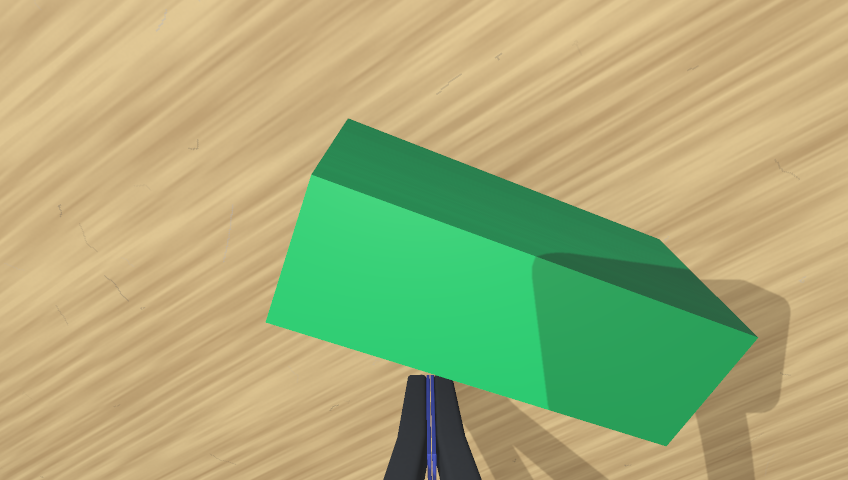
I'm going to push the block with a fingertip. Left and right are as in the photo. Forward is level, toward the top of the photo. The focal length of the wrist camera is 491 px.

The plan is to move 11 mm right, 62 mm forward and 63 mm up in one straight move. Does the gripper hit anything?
Yes
